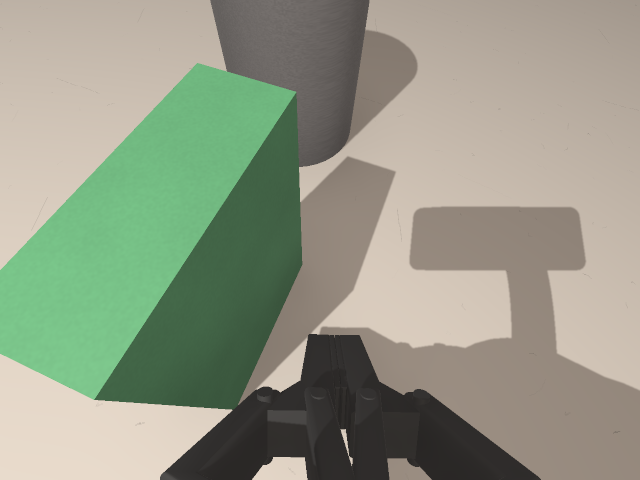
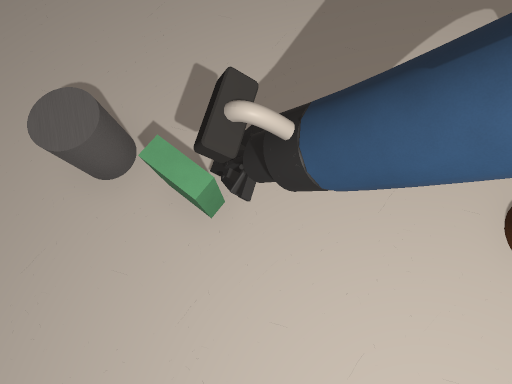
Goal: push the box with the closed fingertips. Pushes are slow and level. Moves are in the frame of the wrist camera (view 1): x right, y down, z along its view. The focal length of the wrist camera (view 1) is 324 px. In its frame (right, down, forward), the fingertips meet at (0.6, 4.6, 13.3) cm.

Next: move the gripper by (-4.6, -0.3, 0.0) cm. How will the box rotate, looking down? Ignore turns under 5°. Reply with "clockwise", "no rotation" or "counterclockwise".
clockwise

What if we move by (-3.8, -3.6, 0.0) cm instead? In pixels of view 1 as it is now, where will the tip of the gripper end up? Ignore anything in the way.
(242, 264)
